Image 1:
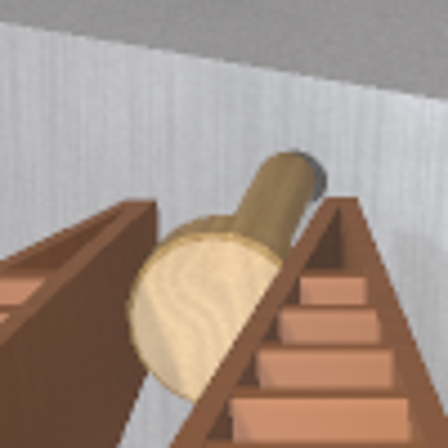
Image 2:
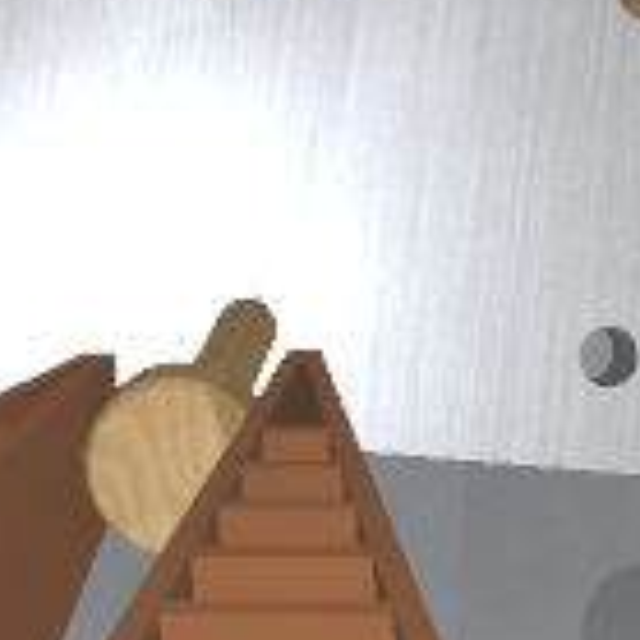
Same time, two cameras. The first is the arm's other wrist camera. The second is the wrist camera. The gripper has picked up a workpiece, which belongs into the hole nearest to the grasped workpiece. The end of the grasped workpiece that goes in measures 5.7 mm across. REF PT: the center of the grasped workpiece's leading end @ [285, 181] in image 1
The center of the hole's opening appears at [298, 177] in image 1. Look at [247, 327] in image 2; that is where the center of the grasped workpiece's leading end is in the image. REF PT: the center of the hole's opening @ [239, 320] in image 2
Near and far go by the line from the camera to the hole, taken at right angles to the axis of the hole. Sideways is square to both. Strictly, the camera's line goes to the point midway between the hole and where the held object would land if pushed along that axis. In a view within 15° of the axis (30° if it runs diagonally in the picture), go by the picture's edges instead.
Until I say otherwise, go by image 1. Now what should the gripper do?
Swing the workpiece's tail end 17 deg to the far side, pivoting on its leading end. Shift the workpiece 0.9 mm right. Then guide it straight in.
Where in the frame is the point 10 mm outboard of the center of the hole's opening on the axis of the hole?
[265, 231]
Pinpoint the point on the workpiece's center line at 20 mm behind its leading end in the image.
[253, 246]
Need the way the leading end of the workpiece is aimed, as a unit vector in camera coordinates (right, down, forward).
[-0.08, -0.32, 0.94]
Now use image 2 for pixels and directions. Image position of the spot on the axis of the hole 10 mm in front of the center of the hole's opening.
[243, 324]
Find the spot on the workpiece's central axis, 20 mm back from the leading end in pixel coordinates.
[214, 394]
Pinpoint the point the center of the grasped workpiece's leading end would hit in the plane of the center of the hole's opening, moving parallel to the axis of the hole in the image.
[246, 327]
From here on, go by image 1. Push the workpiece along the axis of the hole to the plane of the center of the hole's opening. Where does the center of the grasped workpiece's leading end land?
[291, 171]
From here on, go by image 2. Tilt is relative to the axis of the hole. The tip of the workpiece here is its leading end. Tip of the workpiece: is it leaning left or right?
Right.
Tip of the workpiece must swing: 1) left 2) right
1
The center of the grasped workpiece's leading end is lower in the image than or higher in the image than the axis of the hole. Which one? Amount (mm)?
0.6 mm lower
